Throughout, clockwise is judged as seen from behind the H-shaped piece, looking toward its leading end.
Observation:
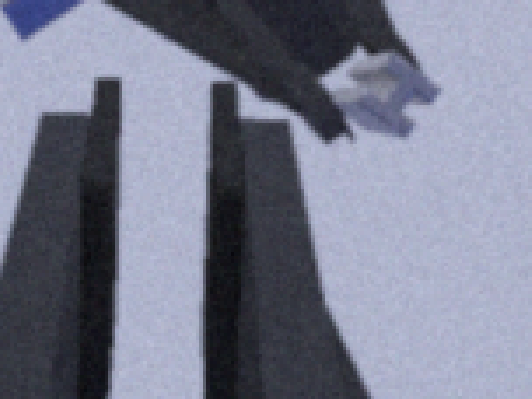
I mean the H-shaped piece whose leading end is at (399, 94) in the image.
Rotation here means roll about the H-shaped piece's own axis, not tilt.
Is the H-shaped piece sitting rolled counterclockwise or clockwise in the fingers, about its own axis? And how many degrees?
clockwise, 19°

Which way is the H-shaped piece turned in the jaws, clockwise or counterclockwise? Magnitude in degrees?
clockwise, 19°
